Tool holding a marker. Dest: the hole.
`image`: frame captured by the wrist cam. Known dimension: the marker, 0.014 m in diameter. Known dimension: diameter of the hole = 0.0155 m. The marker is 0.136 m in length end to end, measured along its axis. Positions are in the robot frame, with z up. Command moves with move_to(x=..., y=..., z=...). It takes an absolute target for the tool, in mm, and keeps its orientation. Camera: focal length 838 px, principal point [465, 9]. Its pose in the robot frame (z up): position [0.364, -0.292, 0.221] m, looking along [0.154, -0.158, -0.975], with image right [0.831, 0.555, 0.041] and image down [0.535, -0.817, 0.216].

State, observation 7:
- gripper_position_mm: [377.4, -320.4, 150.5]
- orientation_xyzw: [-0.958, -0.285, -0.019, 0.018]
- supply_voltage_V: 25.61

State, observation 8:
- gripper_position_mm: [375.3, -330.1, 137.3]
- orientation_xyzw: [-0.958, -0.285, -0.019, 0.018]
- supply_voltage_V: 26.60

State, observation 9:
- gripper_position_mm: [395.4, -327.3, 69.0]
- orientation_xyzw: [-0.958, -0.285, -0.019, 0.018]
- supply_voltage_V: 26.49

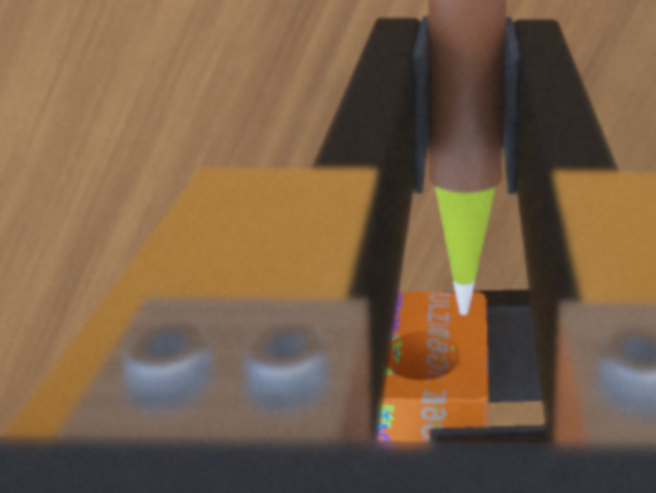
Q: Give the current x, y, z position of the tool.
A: [395.4, -327.3, 69.0]
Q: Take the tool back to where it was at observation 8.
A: move_to(x=375.3, y=-330.1, z=137.3)
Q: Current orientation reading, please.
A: [-0.958, -0.285, -0.019, 0.018]
